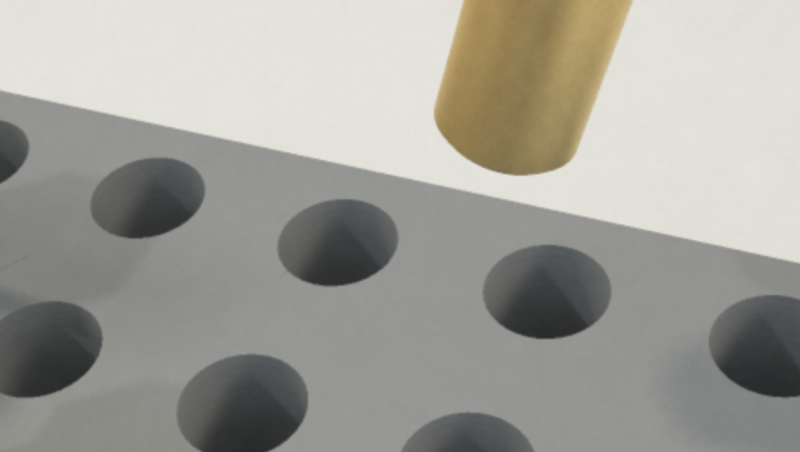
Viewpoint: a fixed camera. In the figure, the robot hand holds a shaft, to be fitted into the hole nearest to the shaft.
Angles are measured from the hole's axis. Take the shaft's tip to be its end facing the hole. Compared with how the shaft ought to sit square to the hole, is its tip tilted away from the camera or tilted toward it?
Toward it

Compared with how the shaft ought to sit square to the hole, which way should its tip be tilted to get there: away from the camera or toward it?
Away from the camera

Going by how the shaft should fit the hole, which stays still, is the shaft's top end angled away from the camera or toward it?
The top end is angled 5 degrees away from the camera.

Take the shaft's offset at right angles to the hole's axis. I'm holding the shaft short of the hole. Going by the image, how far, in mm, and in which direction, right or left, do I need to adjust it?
7.0 mm, right

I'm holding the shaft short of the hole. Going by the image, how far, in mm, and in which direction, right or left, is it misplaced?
7.0 mm, left

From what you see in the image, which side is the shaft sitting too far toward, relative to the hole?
The left

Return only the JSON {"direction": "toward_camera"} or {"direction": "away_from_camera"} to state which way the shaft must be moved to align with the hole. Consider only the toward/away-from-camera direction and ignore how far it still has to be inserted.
{"direction": "away_from_camera"}

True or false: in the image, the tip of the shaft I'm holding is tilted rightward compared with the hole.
False

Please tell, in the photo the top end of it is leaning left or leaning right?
right
